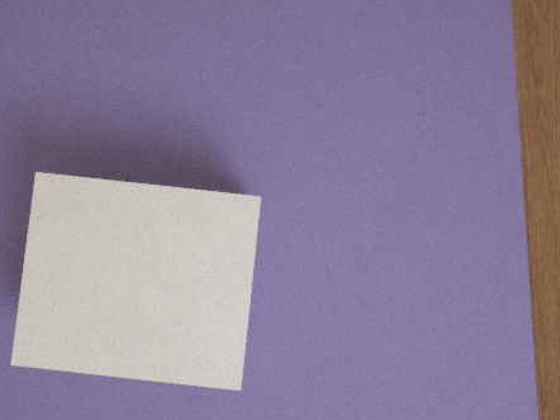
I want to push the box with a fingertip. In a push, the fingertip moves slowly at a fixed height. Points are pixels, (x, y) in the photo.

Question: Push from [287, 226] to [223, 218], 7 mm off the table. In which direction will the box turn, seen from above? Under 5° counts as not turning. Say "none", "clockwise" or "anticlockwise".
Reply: anticlockwise
